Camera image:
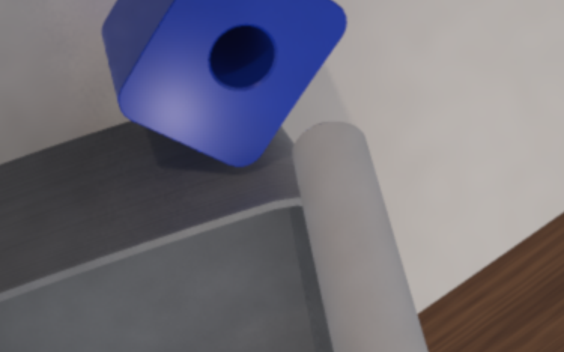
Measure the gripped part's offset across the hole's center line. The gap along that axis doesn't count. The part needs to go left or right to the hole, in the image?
Left
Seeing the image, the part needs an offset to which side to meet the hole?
The left
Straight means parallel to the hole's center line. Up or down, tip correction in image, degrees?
Down 18°
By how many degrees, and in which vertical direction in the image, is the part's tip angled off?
18° up
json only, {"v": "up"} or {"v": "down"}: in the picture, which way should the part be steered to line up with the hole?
{"v": "up"}
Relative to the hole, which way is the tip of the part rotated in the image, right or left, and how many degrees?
Right, 10 degrees
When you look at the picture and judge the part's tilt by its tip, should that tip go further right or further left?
The tip should go further left.
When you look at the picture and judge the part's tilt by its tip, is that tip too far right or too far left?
The tip is too far right.
